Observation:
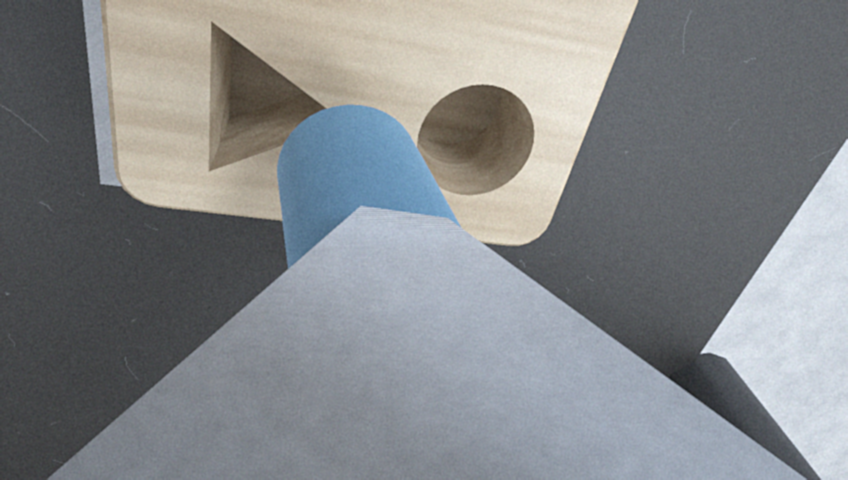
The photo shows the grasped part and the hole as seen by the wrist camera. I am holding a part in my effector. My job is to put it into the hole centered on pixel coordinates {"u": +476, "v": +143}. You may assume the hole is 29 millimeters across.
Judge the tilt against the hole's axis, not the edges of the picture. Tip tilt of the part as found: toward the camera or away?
As found, the tip is tilted 4° toward the camera.

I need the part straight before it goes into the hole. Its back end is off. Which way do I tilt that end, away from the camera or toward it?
Toward the camera.

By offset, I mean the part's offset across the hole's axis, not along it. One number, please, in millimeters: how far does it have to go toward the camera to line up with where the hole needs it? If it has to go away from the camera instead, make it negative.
-12.1 mm

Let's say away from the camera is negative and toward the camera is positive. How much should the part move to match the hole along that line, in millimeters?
-12.1 mm

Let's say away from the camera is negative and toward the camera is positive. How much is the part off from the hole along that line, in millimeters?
+12.1 mm

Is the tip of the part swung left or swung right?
It's swung left.

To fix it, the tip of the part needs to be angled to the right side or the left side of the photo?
It needs to be angled to the right side.

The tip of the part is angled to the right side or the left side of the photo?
It is angled to the left side.

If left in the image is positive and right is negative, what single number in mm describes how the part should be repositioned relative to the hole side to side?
-28.9 mm
